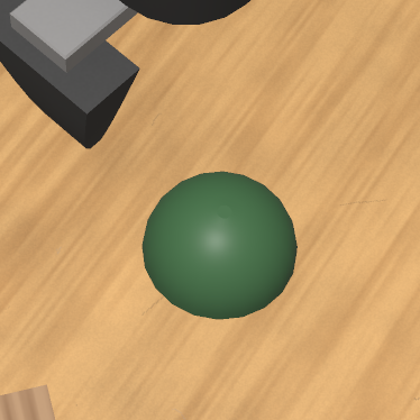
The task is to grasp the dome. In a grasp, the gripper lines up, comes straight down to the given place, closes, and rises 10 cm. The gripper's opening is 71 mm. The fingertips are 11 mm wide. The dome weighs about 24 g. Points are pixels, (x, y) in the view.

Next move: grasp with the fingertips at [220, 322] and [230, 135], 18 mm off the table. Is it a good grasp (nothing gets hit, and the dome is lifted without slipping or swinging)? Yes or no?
No
